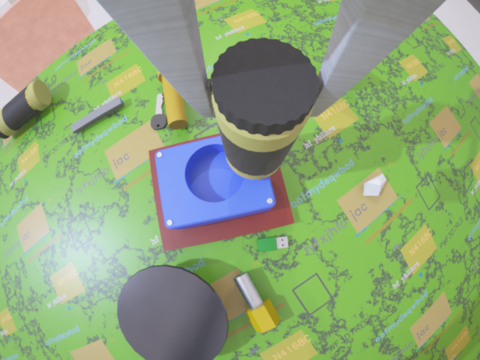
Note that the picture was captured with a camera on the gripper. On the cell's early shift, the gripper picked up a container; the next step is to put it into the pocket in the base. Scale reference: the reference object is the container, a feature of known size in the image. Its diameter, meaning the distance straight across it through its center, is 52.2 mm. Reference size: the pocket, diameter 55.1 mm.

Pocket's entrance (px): [214, 172]
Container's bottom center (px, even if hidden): [254, 151]
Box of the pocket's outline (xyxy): [184, 144, 244, 202]
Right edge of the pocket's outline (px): [244, 167]
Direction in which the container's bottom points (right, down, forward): [0.01, 0.18, 0.98]
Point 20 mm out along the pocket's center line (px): [211, 166]
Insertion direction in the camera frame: [0.02, 0.22, 0.98]
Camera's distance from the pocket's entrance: 21.9 cm
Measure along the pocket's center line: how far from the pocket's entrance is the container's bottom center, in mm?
Unclear at this size: probably 0 to 21 mm. A closer look would help.
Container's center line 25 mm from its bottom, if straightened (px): [255, 141]
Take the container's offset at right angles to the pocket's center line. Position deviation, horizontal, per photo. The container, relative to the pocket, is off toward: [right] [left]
Right
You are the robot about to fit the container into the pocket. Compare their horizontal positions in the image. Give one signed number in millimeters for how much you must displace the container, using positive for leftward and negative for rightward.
+39 mm
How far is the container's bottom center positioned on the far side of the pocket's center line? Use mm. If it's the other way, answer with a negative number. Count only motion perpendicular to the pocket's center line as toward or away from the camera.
11
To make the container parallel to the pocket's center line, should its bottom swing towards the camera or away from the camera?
Towards
